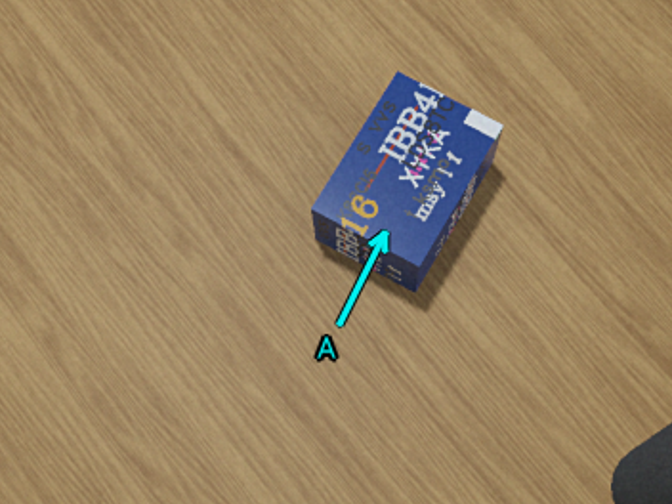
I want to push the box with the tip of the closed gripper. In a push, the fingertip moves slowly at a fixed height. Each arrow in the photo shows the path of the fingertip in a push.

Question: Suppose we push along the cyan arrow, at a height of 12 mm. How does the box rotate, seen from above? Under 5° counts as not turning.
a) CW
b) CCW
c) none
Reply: c
